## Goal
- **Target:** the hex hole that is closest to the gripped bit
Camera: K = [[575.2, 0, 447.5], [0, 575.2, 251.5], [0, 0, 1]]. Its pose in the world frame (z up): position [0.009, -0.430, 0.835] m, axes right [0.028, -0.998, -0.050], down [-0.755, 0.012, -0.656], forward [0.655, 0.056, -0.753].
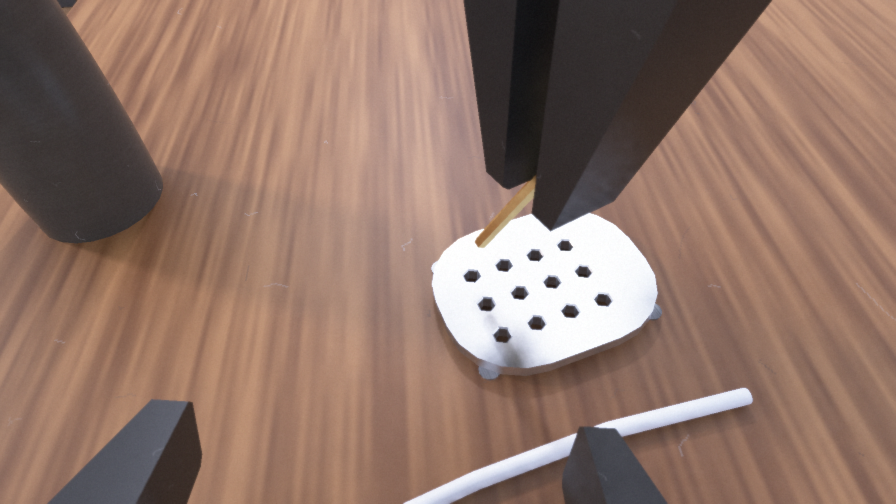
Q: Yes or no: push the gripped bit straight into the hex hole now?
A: No. Tilt the gripped bit's back end 28° left and 8° away from the camera, pivoting on its tip. Turn it 18° clockwise, as seen from its back end. Move the gripped bit 2 mm left and 1 mm toward the camera. Then guide it straight in.

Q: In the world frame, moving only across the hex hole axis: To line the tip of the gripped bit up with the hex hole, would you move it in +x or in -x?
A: -x

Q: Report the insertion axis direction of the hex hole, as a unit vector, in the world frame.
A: [0.00, 0.00, -1.00]

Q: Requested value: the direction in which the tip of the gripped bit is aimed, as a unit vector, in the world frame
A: [0.12, 0.47, -0.87]
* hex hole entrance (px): (471,275)
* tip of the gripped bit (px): (479,243)
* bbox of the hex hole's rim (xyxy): [463, 269, 479, 281]
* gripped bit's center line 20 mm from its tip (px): (524,196)
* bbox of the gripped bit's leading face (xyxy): [473, 237, 485, 249]
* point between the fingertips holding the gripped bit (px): (547,191)
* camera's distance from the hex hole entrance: 14.4 cm
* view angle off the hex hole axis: 39°
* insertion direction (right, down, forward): [0.05, 0.66, 0.75]
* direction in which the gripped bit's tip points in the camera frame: [-0.43, 0.49, 0.76]
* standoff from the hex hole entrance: 11 mm
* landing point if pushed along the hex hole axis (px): (480,272)
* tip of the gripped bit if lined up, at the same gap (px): (470,246)
